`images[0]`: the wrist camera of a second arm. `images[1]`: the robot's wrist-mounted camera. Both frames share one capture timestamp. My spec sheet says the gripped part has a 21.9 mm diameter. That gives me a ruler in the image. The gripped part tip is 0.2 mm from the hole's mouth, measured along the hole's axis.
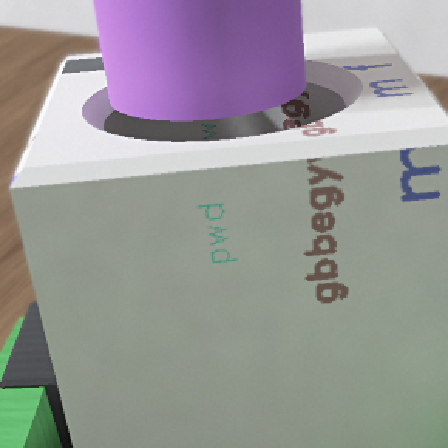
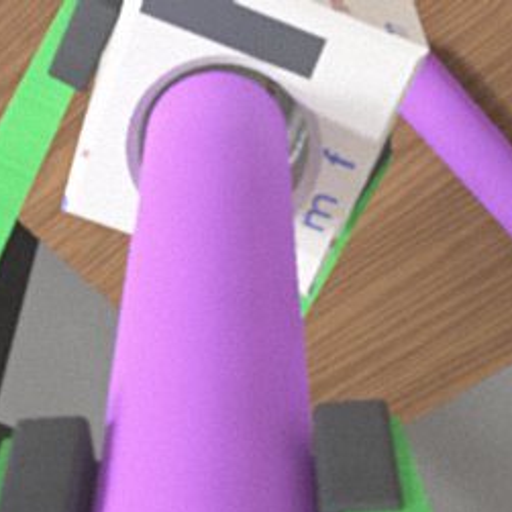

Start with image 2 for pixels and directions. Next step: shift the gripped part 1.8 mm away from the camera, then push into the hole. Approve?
Yes. It's already straight, so go ahead.
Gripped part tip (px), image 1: (208, 90)
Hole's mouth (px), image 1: (222, 94)
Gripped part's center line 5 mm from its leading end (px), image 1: (203, 44)
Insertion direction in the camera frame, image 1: [0.06, 0.84, 0.54]
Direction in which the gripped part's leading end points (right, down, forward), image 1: [0.06, 0.84, 0.53]
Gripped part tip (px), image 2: (217, 142)
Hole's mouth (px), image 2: (223, 153)
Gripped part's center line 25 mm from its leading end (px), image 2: (215, 214)
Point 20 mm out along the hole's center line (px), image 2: (221, 210)
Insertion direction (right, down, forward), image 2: [0.00, -0.62, 0.78]
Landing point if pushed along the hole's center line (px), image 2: (217, 141)
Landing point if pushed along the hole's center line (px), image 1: (208, 92)
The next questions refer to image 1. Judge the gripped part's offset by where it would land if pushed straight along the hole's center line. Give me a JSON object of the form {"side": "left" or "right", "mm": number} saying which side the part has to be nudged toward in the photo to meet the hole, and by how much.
{"side": "right", "mm": 1.5}
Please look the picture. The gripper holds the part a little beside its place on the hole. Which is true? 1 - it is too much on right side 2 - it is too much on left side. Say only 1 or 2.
2
